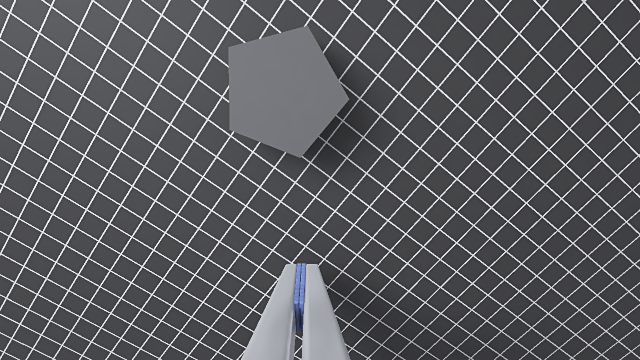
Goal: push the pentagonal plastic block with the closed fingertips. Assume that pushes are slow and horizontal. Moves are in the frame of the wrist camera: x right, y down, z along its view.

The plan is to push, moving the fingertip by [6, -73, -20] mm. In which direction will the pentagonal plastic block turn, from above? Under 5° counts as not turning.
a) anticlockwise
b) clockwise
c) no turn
a

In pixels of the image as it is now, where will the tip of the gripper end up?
[314, 109]

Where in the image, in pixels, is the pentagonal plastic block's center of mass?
[285, 95]
